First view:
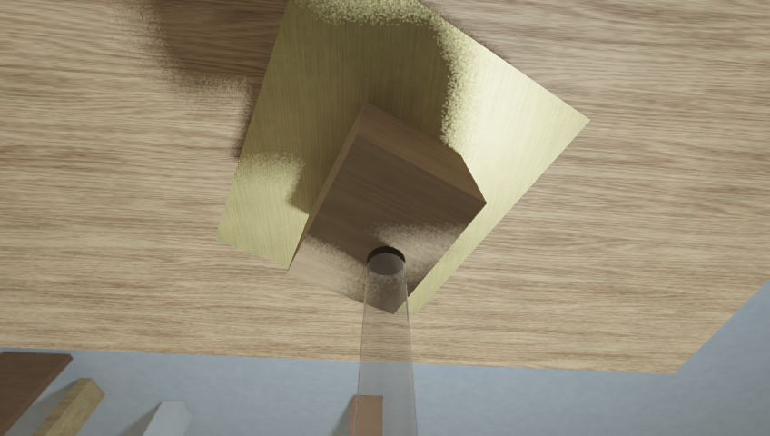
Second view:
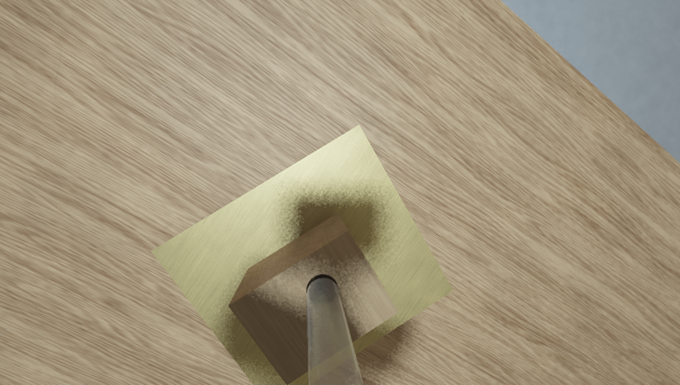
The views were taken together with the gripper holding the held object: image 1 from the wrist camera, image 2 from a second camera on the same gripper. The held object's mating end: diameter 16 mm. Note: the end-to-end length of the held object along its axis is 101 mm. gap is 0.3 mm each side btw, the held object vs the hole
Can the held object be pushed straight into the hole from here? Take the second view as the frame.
Yes. It's lined up and straight, so guide it straight in.
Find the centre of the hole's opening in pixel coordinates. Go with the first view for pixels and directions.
[385, 261]
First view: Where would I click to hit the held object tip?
[386, 266]
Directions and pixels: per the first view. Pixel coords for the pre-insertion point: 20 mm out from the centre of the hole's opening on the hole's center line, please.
[386, 297]
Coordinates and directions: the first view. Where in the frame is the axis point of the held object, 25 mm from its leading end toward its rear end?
[385, 314]
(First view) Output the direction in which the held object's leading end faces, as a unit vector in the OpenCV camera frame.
[0.00, -0.54, 0.84]
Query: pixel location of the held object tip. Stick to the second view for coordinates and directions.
[322, 292]
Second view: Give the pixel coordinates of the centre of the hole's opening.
[322, 289]
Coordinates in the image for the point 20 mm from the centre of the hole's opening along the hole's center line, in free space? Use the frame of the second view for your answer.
[325, 309]
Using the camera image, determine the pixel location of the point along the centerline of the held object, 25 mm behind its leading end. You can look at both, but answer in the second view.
[326, 319]
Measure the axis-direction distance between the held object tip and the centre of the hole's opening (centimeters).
0.31
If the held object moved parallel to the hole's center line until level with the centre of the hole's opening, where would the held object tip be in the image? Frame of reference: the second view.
[322, 289]
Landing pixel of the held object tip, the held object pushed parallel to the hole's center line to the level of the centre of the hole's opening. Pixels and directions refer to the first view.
[386, 261]
